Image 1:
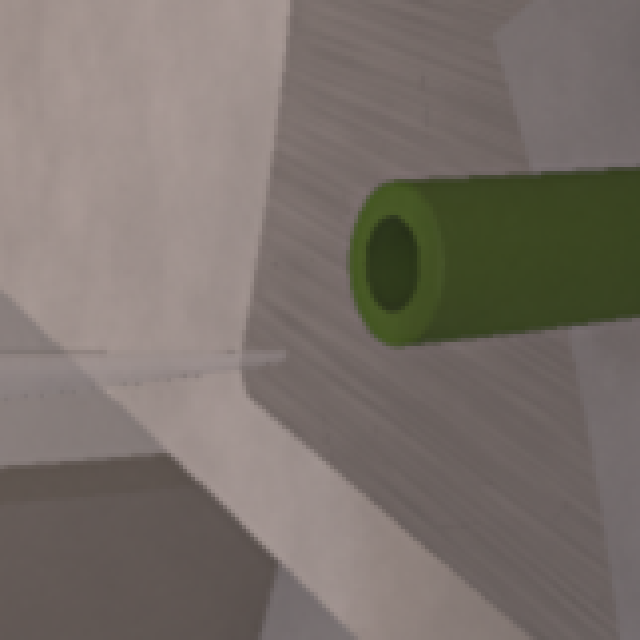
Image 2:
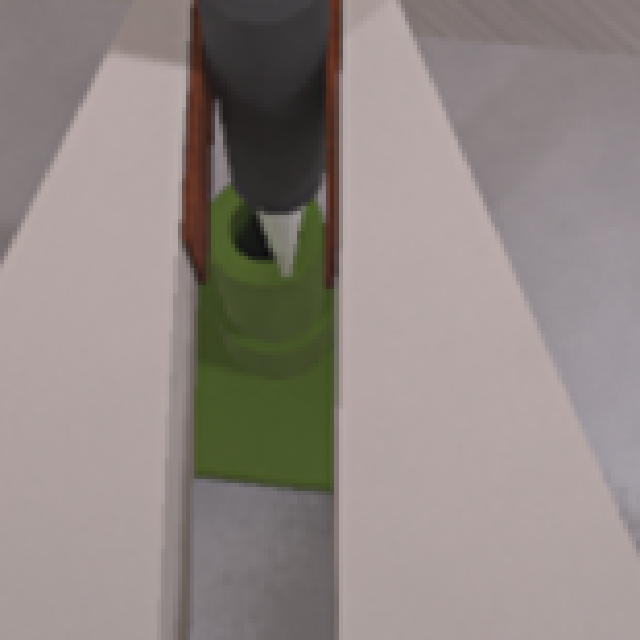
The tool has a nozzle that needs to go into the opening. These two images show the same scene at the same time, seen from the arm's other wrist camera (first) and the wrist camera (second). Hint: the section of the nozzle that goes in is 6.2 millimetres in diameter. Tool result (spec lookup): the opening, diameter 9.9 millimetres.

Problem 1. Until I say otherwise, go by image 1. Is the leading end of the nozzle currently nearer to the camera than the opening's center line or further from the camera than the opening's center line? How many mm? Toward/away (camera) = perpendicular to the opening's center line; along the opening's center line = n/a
Nearer, 6.7 mm
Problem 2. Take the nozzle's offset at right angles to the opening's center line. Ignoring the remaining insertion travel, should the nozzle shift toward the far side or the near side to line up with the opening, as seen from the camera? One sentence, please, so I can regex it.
It should shift toward the far side.
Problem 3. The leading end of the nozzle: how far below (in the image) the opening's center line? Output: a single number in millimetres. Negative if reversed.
8.0
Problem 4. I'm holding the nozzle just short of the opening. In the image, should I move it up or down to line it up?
up
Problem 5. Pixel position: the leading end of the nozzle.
(282, 356)
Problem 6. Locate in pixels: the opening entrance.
(391, 264)
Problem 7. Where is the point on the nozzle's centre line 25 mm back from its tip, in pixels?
(40, 373)
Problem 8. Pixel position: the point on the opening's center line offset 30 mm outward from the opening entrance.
(139, 279)
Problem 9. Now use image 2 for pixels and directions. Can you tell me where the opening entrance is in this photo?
(264, 228)
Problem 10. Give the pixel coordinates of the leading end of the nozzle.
(285, 271)
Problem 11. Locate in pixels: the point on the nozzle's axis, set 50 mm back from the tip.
(277, 170)
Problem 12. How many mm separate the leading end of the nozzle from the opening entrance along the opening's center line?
18.4 mm
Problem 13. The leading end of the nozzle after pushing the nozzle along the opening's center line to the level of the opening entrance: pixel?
(287, 297)
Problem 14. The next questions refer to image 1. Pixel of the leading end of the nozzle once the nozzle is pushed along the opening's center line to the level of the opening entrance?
(433, 340)
